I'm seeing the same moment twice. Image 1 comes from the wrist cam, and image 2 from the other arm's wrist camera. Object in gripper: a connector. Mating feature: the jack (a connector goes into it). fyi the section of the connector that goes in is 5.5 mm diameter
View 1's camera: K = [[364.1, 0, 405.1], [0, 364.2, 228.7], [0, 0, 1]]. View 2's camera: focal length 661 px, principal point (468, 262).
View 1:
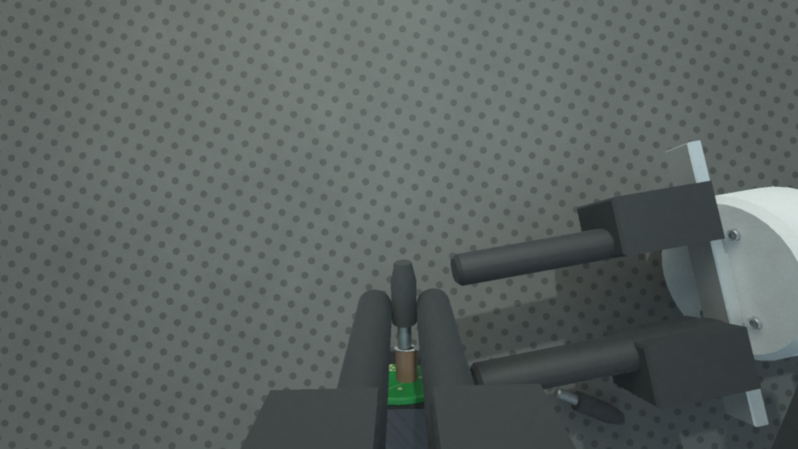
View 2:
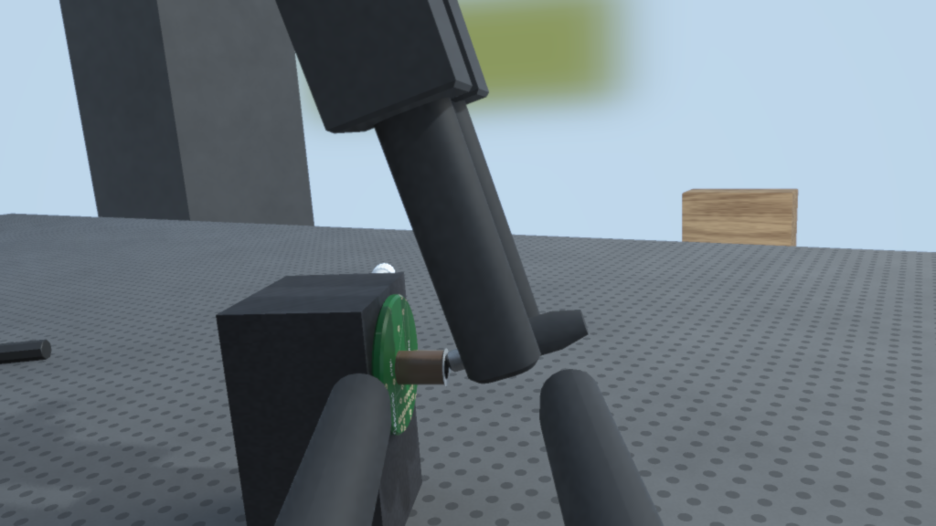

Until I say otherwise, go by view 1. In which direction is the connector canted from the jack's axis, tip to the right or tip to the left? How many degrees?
0°

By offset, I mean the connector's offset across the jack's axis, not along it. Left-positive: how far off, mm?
0.6 mm

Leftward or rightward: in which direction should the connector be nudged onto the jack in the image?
Rightward

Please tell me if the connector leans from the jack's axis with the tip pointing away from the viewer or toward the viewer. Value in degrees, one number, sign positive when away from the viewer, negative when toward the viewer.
16

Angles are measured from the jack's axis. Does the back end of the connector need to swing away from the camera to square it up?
Yes

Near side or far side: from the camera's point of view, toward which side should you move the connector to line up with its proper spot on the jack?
Far side

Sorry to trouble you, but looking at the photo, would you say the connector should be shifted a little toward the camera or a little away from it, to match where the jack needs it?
away
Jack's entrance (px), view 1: (406, 347)
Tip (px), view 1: (404, 346)
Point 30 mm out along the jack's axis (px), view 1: (405, 271)
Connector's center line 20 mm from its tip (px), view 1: (403, 299)
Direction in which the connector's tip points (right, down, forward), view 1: [0.02, 0.97, 0.25]
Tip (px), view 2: (449, 362)
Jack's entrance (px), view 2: (446, 367)
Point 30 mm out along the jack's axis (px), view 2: (568, 366)
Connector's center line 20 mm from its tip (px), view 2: (525, 339)
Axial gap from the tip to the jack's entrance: 0.7 mm
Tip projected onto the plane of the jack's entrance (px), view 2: (446, 362)
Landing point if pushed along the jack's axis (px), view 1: (404, 348)
